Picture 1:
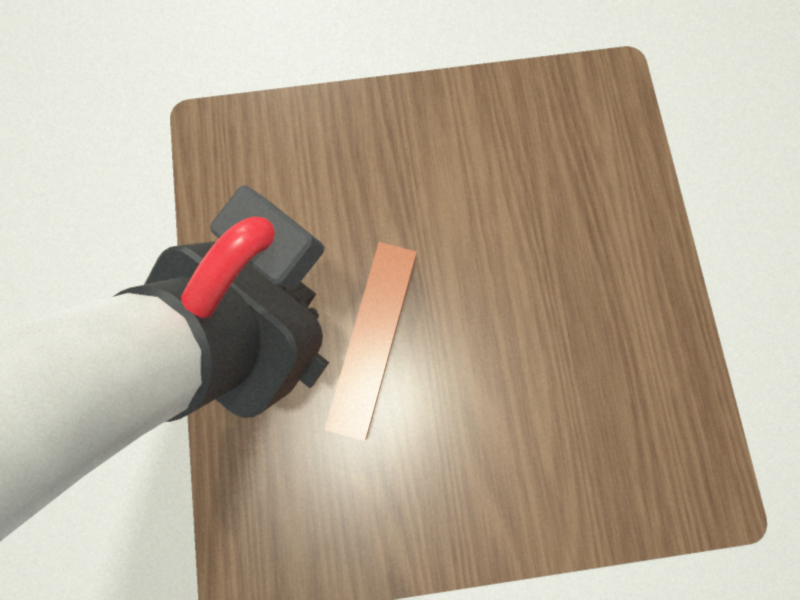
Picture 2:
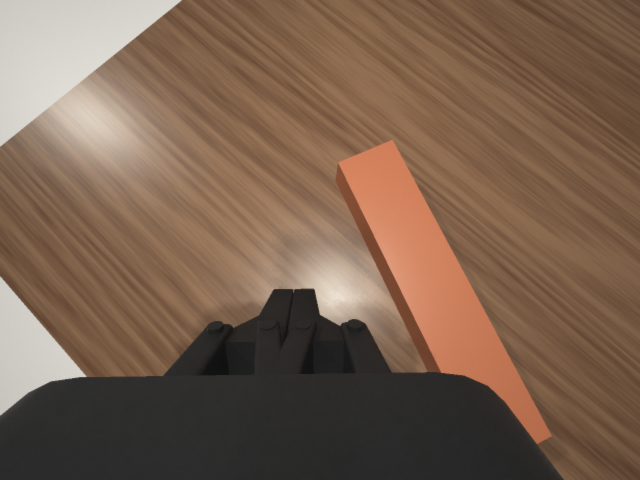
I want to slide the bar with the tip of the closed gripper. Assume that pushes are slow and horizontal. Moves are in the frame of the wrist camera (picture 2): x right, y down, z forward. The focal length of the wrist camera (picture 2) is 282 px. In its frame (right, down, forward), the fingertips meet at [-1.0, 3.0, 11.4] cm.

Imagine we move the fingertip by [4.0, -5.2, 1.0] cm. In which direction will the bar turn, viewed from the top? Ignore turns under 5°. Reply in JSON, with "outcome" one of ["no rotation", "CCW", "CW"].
{"outcome": "CW"}
